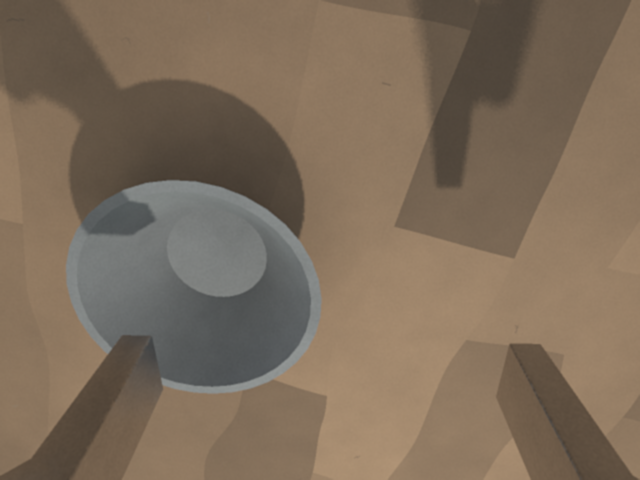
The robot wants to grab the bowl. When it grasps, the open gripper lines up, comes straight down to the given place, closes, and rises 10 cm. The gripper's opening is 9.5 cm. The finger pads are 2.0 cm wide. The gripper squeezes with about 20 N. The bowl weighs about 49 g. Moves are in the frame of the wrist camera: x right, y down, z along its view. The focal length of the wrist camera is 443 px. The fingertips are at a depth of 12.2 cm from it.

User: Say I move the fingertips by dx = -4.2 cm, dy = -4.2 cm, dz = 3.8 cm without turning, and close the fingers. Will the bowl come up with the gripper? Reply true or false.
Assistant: true

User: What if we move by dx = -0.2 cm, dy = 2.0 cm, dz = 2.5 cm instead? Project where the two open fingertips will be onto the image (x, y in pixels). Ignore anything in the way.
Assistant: (178, 403) and (464, 410)

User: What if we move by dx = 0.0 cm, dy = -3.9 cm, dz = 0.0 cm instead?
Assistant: (157, 223) and (502, 228)

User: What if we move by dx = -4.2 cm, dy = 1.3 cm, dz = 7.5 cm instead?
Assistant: (125, 345) and (337, 349)
